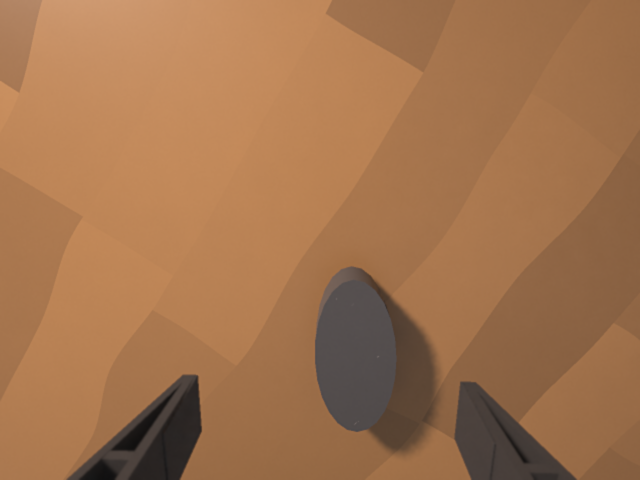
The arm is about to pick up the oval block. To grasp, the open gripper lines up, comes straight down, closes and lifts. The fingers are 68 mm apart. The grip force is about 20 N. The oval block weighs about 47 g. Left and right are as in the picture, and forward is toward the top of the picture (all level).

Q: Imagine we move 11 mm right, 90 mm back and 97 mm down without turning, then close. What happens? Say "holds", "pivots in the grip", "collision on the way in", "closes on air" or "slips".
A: closes on air
